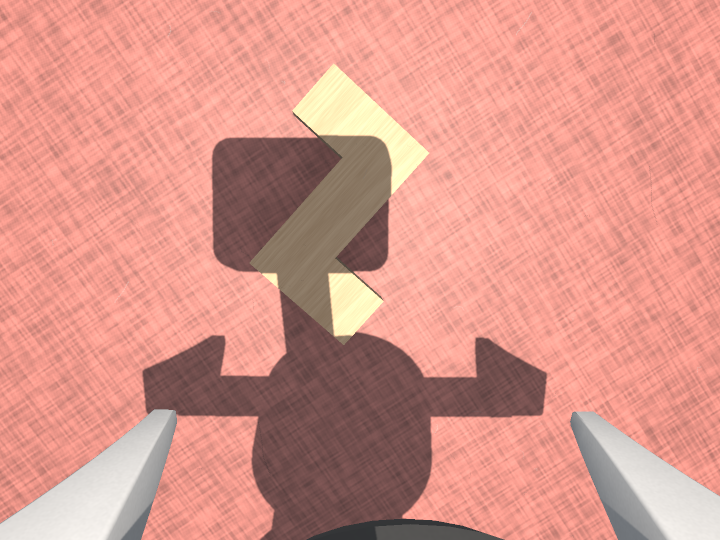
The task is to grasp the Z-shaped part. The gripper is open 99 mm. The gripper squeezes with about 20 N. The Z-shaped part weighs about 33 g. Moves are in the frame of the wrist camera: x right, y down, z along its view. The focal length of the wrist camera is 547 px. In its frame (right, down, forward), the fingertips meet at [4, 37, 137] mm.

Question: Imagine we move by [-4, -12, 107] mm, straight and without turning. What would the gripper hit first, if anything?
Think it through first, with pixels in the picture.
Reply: Path of the gripper's tip: [376, 416] to [360, 325]
Height above the table: 130 mm to 22 mm
Nothing is in the way.
Answer: Nothing

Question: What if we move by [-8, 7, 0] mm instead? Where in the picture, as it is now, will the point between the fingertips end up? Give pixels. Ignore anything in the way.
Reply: [346, 445]

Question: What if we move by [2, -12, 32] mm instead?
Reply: [380, 348]

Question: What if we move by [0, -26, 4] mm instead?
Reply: [376, 310]

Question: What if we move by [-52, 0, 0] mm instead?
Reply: [170, 416]
